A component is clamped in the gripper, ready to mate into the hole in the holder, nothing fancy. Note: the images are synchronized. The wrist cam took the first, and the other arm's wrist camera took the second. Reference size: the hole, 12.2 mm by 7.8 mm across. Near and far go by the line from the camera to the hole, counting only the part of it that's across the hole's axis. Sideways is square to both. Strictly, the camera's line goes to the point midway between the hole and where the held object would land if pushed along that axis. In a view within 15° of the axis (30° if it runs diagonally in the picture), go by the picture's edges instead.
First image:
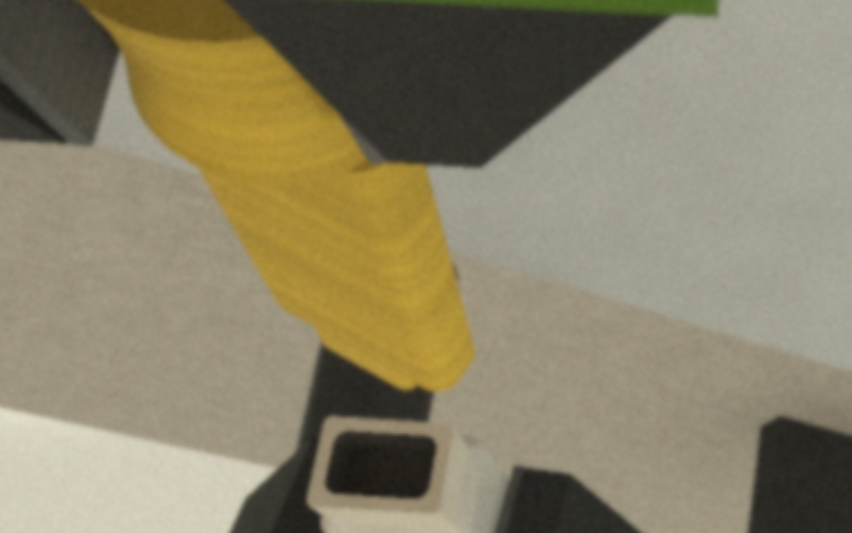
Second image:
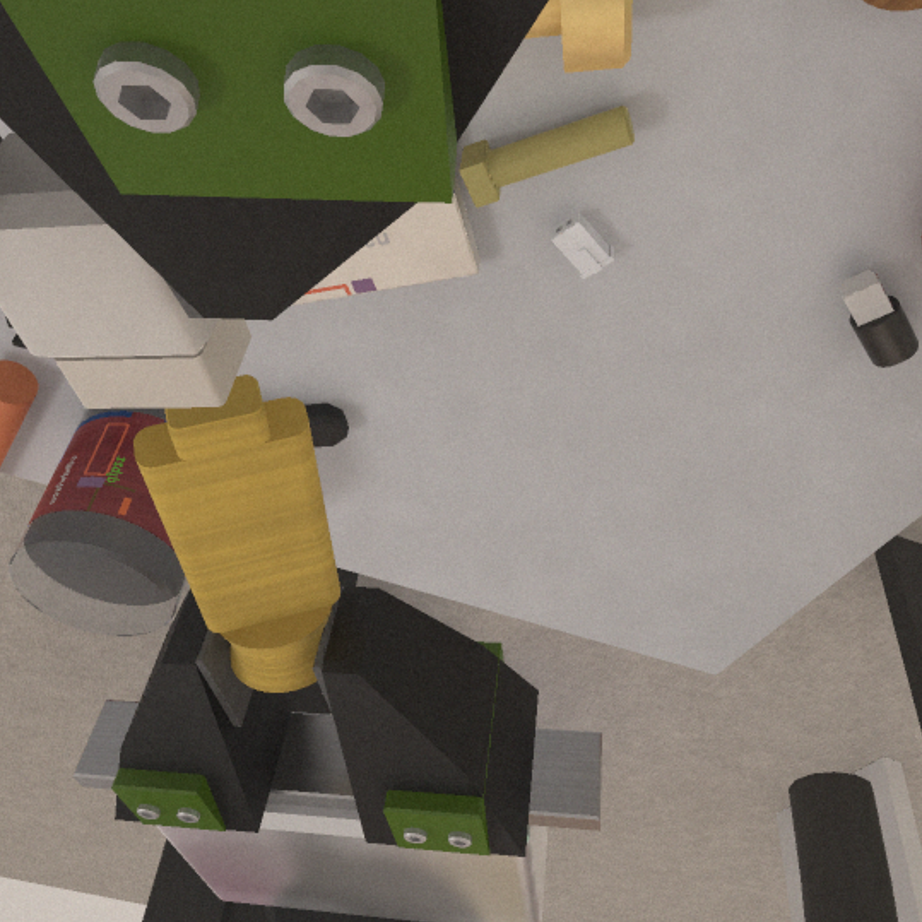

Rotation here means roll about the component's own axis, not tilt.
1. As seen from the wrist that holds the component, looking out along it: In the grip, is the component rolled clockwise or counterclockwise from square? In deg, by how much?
Clockwise, 23.9°
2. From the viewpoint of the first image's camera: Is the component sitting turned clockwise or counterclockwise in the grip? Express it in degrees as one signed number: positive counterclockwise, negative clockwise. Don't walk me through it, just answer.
-23.9
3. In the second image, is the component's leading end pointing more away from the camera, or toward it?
Toward
